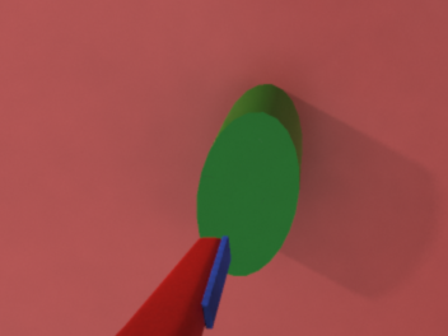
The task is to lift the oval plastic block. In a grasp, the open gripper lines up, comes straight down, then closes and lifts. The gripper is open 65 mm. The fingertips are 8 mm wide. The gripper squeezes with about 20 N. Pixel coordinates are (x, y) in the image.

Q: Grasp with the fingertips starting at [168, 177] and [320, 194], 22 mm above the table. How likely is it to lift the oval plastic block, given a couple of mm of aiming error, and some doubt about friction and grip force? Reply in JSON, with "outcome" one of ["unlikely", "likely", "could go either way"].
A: {"outcome": "likely"}
